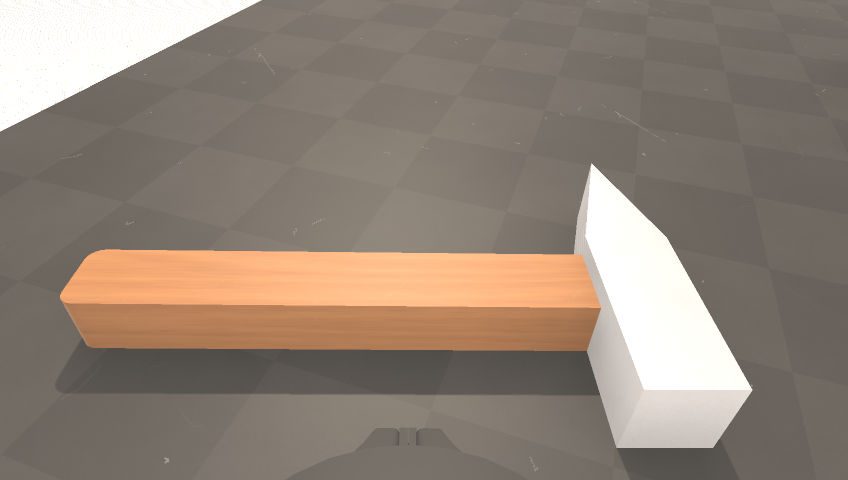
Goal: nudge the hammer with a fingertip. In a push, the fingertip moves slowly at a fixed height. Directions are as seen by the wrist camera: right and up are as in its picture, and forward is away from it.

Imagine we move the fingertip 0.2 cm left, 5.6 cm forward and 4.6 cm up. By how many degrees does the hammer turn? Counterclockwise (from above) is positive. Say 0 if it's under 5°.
-25
